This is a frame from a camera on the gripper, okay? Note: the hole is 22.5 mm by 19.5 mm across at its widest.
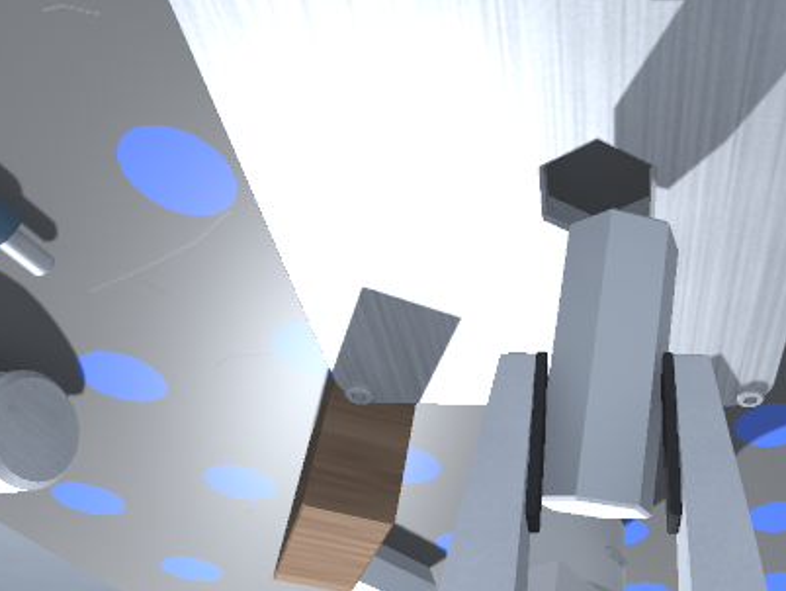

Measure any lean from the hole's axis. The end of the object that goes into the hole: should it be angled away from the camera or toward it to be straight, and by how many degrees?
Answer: Away from the camera, 21°
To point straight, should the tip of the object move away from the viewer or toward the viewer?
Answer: away
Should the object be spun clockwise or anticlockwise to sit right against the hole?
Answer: clockwise
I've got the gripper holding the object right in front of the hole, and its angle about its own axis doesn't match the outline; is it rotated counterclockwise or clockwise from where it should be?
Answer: It's rotated 13° counterclockwise from where it should be.
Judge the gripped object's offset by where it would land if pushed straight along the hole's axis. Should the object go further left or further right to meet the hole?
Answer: left
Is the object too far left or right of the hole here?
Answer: right
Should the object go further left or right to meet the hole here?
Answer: left
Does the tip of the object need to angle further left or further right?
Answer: Further left
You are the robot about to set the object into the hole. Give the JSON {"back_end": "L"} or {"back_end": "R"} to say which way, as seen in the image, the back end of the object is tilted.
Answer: {"back_end": "L"}
